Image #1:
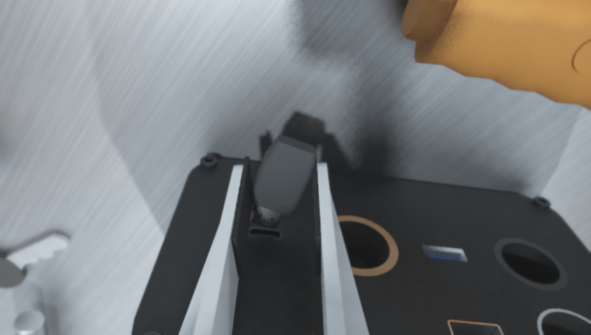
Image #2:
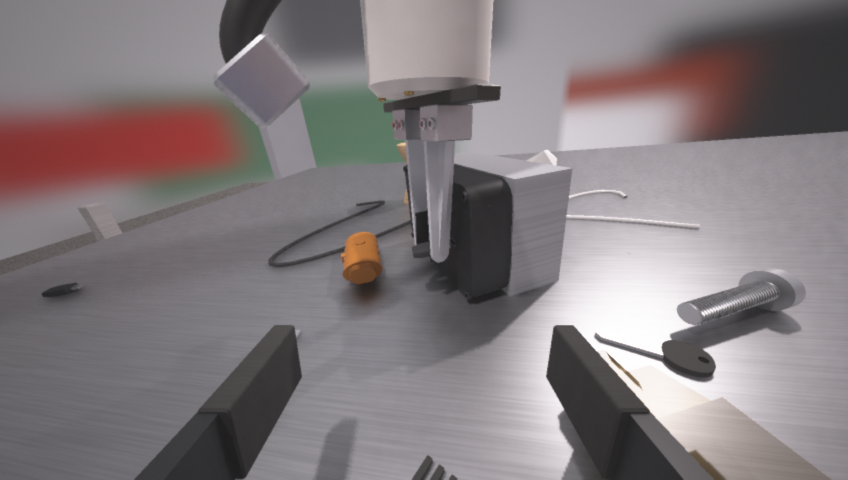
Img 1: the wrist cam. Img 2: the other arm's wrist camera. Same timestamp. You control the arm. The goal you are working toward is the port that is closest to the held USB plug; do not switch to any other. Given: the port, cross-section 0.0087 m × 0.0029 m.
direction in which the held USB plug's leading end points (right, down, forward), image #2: [0.98, -0.22, 0.03]
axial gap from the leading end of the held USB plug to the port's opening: 3.0 mm
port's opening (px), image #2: (452, 241)
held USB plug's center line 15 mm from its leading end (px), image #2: (428, 249)
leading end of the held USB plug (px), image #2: (449, 244)
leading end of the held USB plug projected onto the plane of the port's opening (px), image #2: (453, 243)
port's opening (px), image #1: (265, 233)
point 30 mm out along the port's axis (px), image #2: (412, 252)
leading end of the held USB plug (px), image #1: (262, 223)
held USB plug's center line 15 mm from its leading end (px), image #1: (281, 180)
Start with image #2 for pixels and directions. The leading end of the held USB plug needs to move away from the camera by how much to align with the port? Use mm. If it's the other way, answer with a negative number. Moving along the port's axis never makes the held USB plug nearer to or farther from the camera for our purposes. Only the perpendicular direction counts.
+0.8
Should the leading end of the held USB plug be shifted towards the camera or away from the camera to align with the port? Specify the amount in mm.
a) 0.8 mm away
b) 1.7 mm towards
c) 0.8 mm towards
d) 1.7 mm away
a
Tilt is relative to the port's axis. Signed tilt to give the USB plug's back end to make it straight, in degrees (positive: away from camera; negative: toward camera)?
-15°
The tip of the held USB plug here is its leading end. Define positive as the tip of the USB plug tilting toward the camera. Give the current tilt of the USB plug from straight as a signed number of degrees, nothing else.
15
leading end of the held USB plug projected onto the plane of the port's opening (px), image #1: (261, 231)
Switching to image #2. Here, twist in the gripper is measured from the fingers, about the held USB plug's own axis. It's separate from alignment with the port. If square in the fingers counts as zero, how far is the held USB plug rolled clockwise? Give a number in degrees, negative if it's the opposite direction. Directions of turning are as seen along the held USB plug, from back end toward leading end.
-2
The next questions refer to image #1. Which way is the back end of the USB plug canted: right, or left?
It's canted right.
